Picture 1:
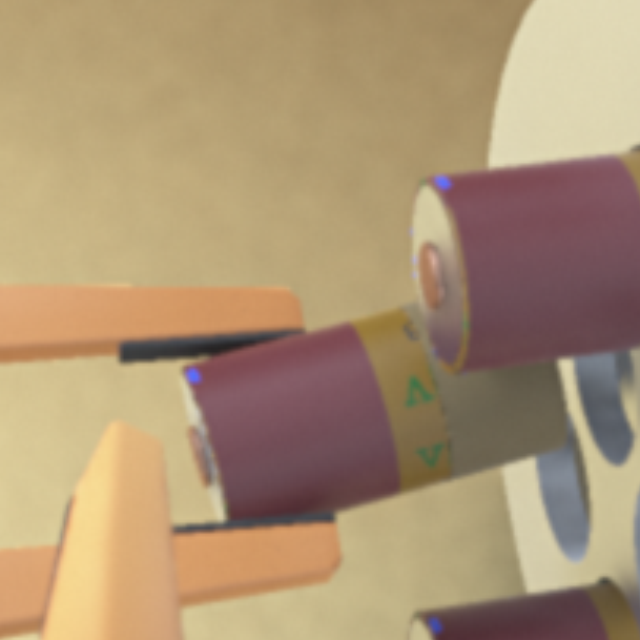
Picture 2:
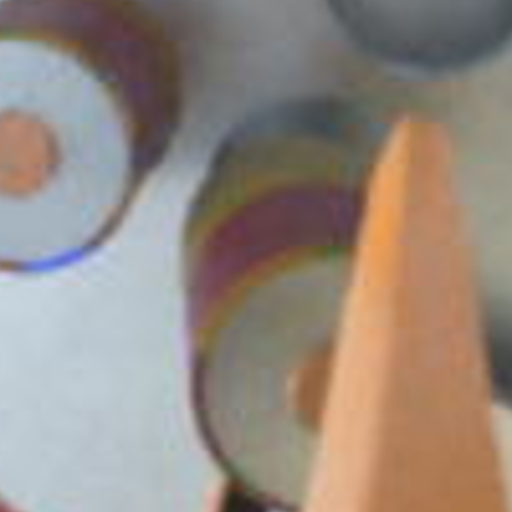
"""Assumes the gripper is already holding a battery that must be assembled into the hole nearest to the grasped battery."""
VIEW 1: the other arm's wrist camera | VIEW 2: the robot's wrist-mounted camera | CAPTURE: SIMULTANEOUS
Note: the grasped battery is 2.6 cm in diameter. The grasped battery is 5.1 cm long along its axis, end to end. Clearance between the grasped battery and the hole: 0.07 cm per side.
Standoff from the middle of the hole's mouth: 0.0095 m
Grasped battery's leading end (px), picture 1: (536, 361)

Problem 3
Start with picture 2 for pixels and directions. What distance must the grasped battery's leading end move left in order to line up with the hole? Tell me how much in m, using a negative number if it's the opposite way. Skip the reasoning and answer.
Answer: -0.0018

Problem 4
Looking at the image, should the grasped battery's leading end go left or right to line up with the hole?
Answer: Right

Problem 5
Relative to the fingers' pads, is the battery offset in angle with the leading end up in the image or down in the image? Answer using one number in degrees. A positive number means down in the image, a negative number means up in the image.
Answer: +9
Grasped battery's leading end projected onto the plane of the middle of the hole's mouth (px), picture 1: (599, 353)
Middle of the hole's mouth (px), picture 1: (602, 372)
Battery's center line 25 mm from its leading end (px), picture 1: (372, 408)
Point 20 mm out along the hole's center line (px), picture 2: (308, 258)
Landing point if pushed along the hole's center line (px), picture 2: (298, 222)
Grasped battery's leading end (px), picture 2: (294, 245)

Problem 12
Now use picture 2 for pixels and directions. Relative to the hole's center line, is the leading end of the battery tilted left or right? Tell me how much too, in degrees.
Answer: 7° left

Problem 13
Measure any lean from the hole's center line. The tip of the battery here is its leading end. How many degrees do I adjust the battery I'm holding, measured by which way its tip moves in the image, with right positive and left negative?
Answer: 7°
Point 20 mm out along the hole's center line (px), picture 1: (469, 390)
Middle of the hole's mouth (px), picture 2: (316, 208)

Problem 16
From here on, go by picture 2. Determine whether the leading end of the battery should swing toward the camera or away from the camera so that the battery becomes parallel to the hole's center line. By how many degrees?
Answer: 4° toward

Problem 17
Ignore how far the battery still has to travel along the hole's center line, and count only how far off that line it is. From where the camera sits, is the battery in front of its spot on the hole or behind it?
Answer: behind

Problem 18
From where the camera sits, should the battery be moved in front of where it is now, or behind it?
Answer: in front

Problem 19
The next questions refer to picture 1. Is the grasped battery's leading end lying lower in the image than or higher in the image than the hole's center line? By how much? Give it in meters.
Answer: 0.0028 m higher

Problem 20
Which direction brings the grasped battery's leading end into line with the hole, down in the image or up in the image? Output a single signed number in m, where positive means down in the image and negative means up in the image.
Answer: +0.0028
